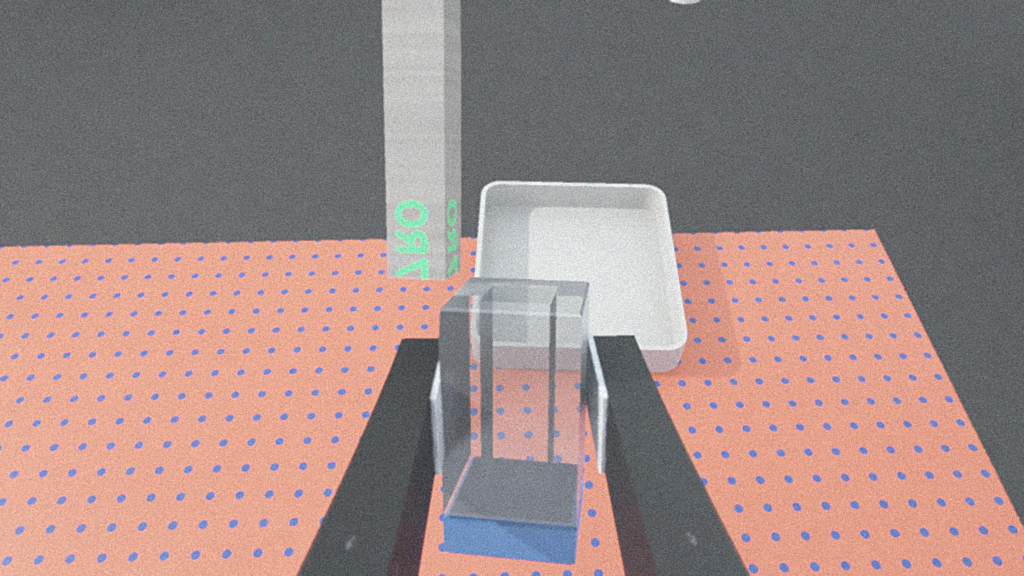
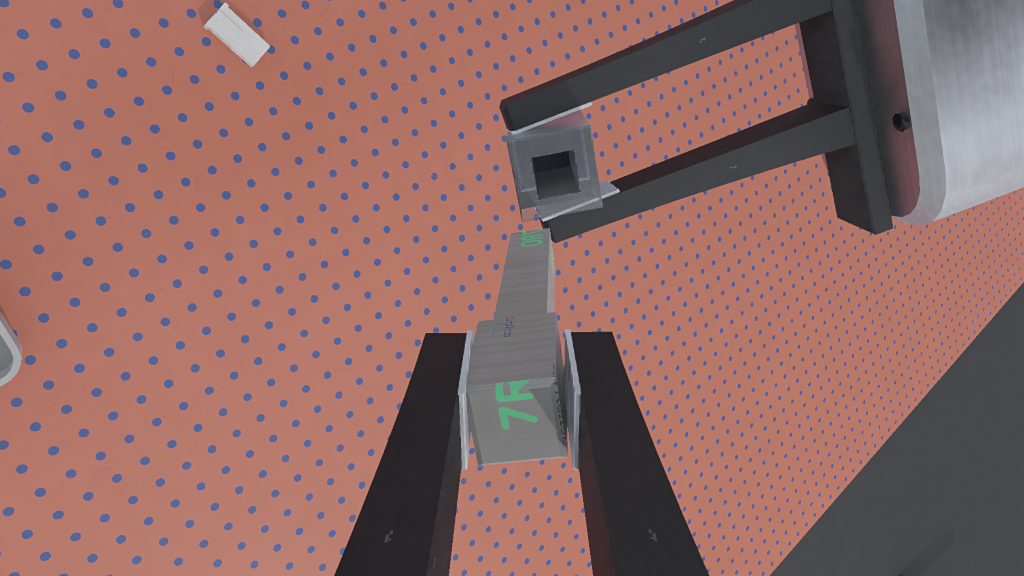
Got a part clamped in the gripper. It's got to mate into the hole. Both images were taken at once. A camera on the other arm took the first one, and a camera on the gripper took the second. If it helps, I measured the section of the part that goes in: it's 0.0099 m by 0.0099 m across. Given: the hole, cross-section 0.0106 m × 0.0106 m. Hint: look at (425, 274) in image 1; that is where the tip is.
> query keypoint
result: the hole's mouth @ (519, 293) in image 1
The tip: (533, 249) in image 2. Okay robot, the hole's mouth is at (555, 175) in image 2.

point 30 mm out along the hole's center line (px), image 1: (520, 93)
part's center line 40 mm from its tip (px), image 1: (422, 28)
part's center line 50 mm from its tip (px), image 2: (524, 332)
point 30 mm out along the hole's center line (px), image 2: (563, 205)
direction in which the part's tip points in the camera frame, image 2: [0.06, -0.37, 0.93]
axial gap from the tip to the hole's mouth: 0.4 mm
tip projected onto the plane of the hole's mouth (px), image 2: (533, 248)
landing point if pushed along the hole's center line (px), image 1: (425, 276)
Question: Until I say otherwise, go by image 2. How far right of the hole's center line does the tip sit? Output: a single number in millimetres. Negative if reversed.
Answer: -8.2
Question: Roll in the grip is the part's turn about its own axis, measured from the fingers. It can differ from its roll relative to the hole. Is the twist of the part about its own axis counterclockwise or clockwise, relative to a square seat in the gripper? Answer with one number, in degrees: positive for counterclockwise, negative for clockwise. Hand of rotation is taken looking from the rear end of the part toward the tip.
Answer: +8
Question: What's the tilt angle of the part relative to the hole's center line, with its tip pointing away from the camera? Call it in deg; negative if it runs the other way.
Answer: 0
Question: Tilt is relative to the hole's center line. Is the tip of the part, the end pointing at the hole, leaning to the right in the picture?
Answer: Yes
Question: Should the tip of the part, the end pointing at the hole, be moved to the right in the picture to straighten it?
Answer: No
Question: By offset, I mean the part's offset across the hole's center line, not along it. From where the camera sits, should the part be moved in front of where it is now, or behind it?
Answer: in front
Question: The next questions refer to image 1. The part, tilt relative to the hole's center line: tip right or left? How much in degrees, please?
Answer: left, 1°
